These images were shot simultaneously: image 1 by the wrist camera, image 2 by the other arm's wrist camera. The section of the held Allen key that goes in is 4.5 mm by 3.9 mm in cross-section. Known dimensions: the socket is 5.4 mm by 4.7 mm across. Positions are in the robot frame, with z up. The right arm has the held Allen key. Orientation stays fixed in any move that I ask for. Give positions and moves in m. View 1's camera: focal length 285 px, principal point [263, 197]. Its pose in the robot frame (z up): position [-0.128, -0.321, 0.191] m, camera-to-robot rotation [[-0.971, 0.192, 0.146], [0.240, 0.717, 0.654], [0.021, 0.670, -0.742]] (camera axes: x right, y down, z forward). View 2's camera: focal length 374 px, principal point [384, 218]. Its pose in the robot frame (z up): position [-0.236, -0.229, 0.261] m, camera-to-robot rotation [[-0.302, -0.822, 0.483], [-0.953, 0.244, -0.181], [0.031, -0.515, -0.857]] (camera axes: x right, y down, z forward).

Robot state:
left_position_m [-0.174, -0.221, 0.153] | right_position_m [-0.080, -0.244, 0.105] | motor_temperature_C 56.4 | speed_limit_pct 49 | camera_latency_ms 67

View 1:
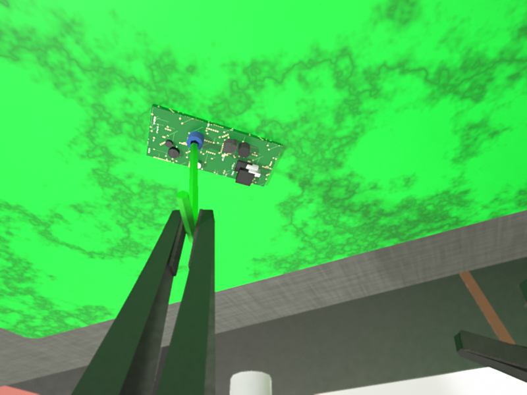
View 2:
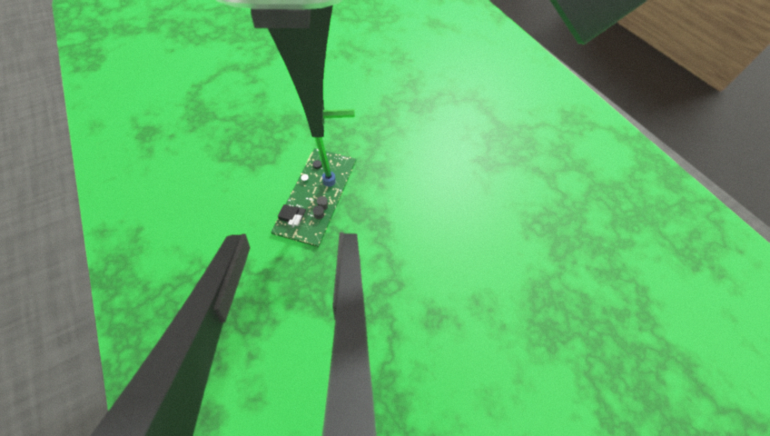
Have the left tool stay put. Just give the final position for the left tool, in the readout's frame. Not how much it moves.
[-0.174, -0.221, 0.153]
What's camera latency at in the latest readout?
67 ms
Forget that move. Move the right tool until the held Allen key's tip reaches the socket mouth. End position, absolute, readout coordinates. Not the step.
[-0.080, -0.244, 0.103]
